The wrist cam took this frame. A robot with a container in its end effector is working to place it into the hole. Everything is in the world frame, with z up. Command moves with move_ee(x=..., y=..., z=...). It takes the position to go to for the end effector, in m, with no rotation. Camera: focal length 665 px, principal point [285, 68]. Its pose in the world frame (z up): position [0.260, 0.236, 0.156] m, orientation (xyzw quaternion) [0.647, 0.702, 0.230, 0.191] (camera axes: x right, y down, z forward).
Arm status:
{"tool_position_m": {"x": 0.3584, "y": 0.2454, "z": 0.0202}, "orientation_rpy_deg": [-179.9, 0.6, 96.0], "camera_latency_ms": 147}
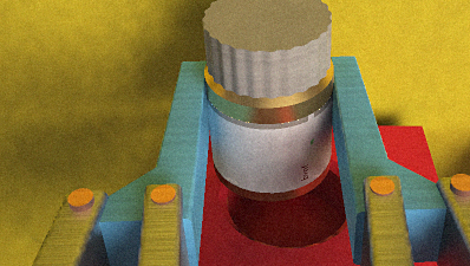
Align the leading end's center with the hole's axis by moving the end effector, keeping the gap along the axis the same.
move_ee(x=0.3581, y=0.2497, z=0.0243)
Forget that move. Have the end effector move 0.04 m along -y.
move_ee(x=0.3584, y=0.2054, z=0.0202)
